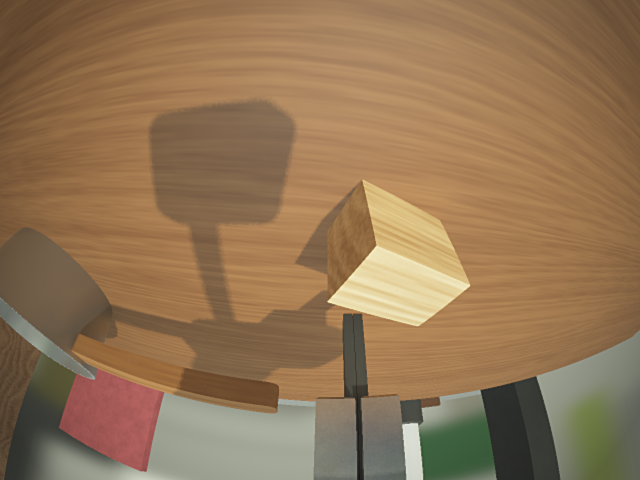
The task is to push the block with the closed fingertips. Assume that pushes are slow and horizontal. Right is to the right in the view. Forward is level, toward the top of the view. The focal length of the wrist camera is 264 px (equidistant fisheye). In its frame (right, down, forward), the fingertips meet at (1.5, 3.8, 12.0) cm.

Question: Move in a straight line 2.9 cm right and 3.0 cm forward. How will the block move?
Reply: It slides, and turns counterclockwise by about 45° (seen from above).
